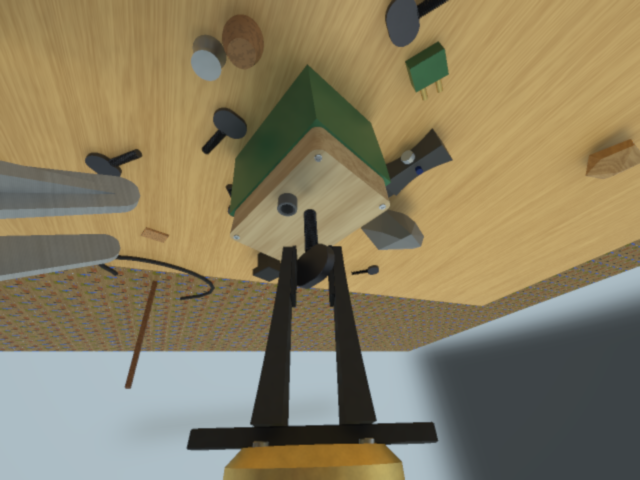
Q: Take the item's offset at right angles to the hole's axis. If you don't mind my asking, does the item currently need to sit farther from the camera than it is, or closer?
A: farther
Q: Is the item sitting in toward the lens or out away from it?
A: in
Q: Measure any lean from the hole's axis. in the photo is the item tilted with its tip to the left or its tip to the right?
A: left
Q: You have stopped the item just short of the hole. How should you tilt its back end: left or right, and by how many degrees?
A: Left, 1.9°
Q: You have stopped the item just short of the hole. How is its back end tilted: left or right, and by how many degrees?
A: Right, 1.9°
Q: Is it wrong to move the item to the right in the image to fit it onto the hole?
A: Yes
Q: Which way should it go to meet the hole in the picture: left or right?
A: Left
